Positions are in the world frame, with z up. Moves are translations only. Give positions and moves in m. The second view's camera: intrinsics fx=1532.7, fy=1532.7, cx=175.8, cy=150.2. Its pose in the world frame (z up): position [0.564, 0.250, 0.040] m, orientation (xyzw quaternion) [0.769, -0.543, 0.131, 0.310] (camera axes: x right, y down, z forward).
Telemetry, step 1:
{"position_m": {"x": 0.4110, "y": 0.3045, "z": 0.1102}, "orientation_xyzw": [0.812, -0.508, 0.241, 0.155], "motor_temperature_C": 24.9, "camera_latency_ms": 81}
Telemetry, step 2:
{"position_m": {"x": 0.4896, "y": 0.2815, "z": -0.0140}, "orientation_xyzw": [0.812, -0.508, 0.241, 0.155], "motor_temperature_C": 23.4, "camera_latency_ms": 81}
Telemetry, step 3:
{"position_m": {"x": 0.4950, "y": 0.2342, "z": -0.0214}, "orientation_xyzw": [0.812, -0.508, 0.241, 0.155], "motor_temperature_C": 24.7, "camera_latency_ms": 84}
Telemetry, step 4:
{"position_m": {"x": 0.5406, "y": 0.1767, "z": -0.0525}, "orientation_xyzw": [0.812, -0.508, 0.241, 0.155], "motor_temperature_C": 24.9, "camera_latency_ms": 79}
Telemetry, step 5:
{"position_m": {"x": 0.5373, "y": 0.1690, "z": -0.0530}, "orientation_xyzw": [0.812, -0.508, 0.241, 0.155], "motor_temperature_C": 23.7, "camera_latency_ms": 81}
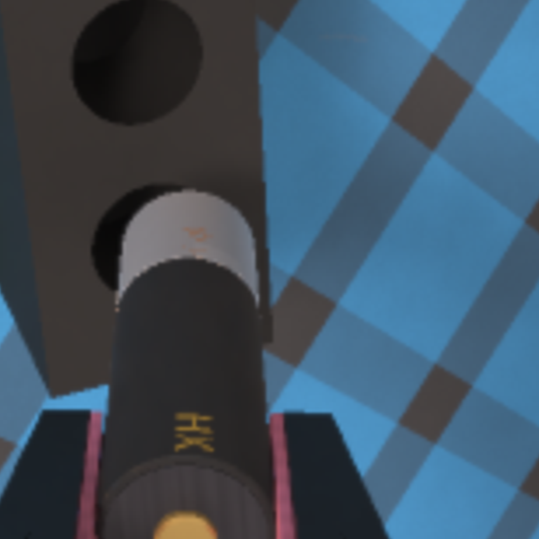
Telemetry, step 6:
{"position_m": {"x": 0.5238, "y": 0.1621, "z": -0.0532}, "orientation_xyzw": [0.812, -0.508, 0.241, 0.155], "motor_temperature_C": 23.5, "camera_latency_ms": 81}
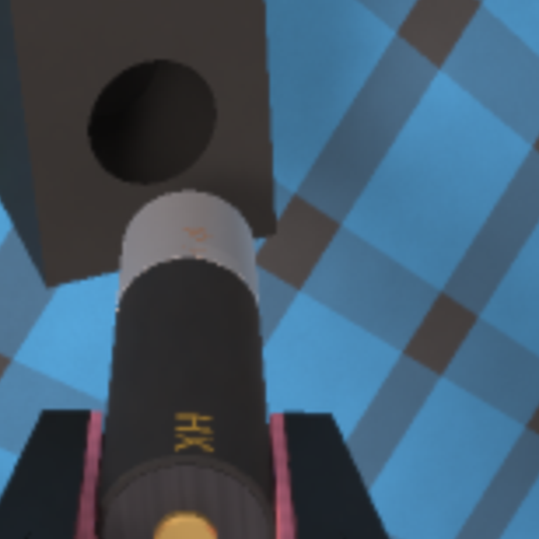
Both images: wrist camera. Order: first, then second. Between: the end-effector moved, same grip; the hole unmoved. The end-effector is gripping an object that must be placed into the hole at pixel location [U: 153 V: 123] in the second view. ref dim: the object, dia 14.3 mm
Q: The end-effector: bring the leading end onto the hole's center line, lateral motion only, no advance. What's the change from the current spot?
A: {"x": 0.0090, "y": 0.0047, "z": 0.0002}
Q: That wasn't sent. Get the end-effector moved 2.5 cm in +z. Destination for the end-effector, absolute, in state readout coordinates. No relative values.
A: {"x": 0.5238, "y": 0.1621, "z": -0.0282}
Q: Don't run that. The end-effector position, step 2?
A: {"x": 0.4896, "y": 0.2815, "z": -0.0140}
